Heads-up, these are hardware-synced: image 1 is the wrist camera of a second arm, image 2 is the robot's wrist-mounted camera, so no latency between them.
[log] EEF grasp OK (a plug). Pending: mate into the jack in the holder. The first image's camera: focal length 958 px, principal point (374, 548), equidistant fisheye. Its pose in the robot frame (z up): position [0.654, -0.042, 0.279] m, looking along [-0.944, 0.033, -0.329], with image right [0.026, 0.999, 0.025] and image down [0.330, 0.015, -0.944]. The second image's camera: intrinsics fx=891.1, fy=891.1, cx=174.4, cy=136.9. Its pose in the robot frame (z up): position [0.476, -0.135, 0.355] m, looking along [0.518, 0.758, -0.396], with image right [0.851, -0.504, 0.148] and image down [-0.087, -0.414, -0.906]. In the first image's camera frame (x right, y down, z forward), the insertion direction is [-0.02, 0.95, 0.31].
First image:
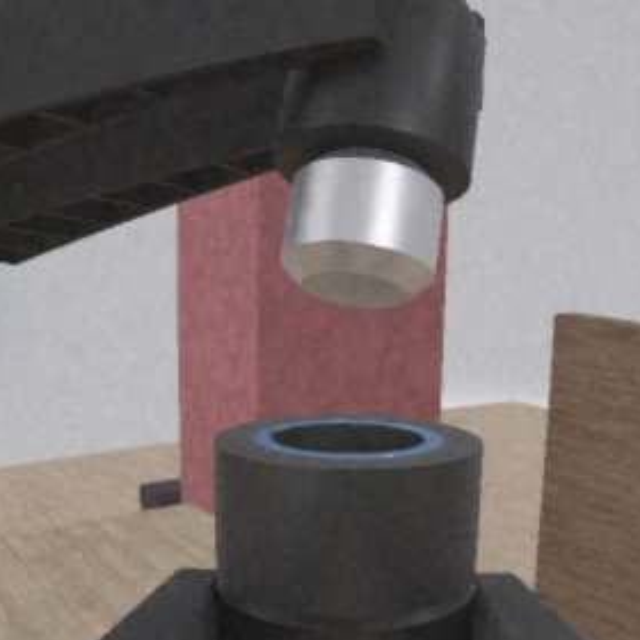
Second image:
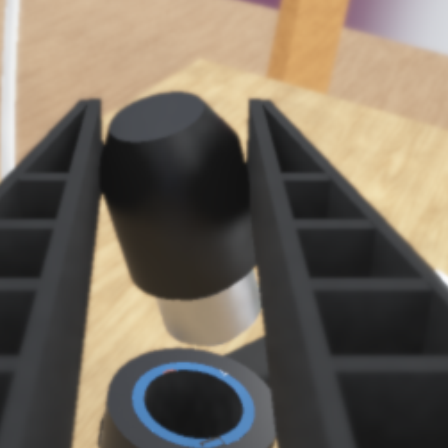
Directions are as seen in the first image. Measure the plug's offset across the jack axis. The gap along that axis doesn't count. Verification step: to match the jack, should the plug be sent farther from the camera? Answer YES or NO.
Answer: YES

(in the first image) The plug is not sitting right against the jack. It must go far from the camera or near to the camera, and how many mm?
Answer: Far from the camera, by 2 mm.

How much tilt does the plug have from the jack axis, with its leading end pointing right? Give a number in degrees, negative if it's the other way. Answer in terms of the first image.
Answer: -7

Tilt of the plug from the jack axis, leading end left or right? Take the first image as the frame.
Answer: Left

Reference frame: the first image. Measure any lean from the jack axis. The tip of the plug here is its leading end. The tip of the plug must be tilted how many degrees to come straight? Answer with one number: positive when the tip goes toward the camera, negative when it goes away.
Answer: -21°

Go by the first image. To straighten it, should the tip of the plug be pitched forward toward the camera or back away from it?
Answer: The tip should be pitched back away from the camera.

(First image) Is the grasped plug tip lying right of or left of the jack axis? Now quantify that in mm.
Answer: 0 mm
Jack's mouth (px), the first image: (348, 437)
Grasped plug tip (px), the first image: (354, 291)
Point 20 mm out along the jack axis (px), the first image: (351, 253)
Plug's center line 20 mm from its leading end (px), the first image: (378, 123)
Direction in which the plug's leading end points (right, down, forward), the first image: [-0.13, 0.99, -0.05]
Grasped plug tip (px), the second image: (215, 321)
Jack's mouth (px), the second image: (193, 402)
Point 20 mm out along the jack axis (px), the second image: (211, 304)
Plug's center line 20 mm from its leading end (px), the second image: (186, 222)
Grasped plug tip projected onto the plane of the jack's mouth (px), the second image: (201, 398)
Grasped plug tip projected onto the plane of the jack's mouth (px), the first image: (351, 440)

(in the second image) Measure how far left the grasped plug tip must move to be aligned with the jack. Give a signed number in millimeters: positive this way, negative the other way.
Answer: +1

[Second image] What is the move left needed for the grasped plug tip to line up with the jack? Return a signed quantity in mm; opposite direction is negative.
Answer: +1

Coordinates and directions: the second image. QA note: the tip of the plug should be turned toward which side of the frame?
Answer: Left

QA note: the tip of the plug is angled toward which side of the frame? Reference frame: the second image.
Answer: Right
